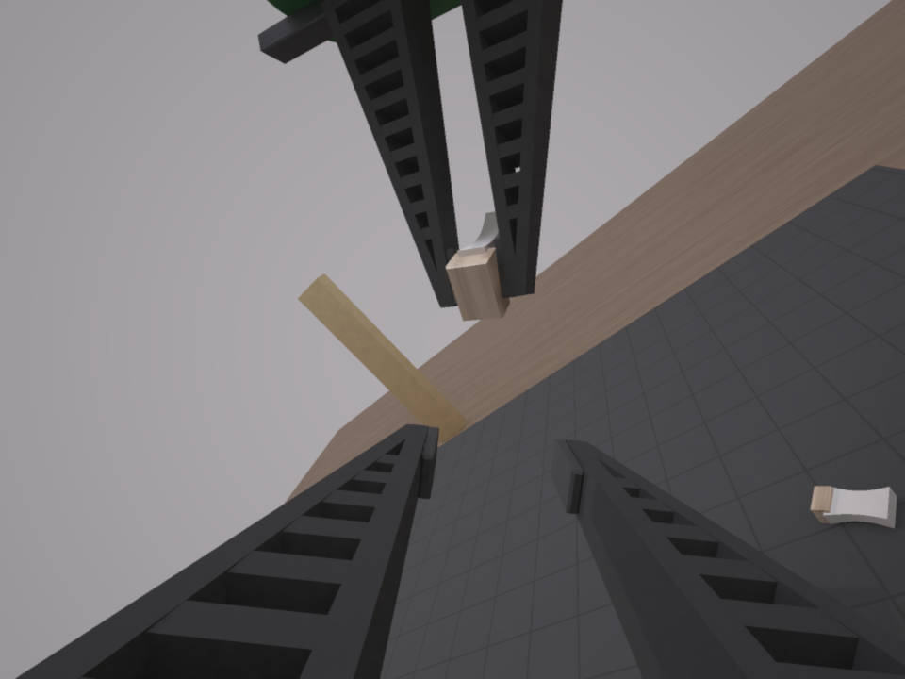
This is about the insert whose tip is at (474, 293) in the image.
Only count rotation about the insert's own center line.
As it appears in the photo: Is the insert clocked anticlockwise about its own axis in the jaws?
no
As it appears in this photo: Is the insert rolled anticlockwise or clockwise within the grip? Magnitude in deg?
clockwise, 4°
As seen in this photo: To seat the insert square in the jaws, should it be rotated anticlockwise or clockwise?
anticlockwise
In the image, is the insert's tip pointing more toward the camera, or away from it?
toward
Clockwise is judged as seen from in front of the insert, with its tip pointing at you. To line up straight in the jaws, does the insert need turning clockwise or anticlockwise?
anticlockwise
